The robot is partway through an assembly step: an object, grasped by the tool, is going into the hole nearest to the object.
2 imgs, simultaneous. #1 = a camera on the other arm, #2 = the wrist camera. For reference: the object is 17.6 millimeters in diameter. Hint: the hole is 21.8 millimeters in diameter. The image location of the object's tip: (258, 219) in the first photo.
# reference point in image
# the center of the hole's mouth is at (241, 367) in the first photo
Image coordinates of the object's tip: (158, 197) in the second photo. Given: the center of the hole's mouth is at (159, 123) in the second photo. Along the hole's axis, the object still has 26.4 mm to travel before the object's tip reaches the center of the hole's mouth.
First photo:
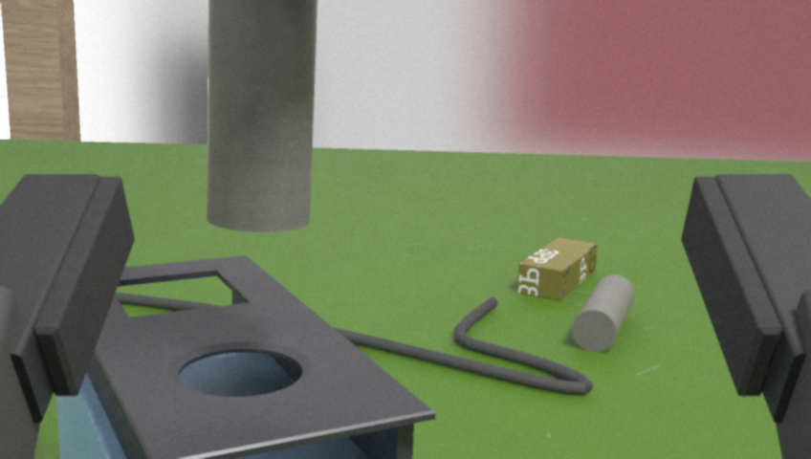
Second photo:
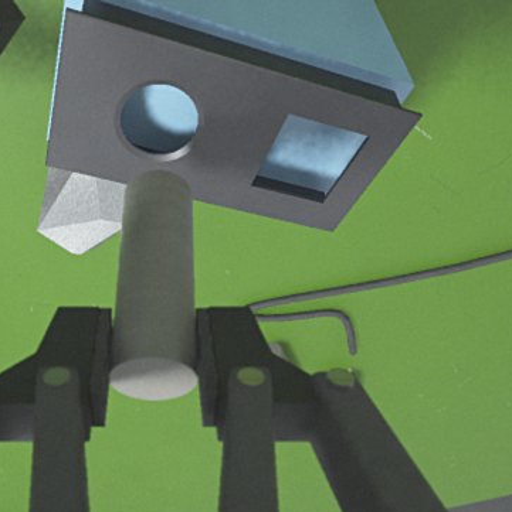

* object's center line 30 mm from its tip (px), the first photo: (262, 42)
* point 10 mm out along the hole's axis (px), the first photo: (240, 313)
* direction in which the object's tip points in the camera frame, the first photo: [-0.06, 0.97, 0.25]
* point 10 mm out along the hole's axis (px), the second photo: (158, 145)
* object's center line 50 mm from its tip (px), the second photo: (153, 366)
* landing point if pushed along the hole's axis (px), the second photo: (158, 135)
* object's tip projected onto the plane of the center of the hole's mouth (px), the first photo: (259, 362)
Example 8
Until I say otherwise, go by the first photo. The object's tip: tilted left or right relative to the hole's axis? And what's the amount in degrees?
left, 1.5°
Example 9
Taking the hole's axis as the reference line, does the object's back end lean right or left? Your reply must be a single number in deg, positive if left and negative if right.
-1.5
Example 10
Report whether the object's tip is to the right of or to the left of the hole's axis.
right
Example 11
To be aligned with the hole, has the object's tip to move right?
no
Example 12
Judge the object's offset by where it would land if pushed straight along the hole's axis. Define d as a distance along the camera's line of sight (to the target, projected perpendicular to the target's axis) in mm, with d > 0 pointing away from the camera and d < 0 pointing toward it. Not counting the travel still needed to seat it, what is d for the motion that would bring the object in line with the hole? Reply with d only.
-2
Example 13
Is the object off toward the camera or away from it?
away
